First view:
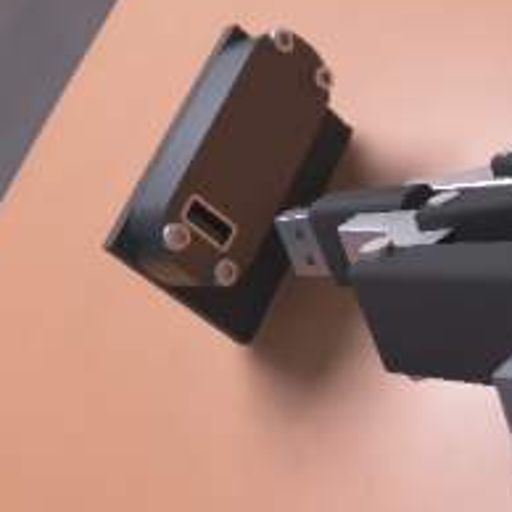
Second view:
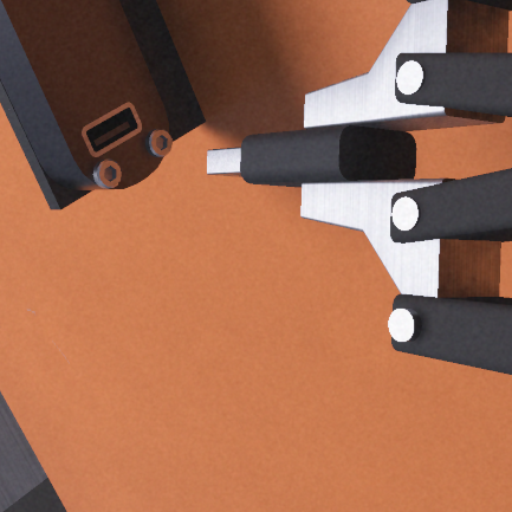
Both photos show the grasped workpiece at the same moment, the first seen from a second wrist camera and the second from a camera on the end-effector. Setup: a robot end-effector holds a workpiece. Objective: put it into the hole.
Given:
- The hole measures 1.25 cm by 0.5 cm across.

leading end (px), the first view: x=293, y=242
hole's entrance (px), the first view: x=209, y=222
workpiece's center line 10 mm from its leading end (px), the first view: x=328, y=241
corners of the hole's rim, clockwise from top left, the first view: x=194, y=198, x=233, y=228, x=224, y=247, x=184, y=216
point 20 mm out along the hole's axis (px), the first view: x=262, y=217
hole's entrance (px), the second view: x=112, y=129
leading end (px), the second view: x=232, y=164
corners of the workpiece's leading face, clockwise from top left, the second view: x=206, y=149, x=258, y=154, x=257, y=178, x=205, y=174
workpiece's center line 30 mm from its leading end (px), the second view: x=352, y=157
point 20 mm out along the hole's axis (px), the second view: x=166, y=122
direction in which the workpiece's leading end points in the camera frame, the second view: [-0.54, -0.01, 0.84]
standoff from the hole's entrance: 3.85 cm
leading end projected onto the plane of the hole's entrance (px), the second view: x=119, y=170
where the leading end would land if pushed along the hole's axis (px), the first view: x=184, y=249

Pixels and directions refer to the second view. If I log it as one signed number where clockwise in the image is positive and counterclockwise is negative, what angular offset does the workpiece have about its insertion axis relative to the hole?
30°

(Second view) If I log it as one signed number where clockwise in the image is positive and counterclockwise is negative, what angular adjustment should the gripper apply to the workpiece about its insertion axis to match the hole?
-30°

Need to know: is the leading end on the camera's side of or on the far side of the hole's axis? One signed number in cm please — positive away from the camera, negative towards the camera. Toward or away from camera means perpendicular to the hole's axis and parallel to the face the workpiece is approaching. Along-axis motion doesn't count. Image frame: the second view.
+0.09

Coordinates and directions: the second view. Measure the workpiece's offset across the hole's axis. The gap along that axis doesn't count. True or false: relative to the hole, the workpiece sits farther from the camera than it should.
True

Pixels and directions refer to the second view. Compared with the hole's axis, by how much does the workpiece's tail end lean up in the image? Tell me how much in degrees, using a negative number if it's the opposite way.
0
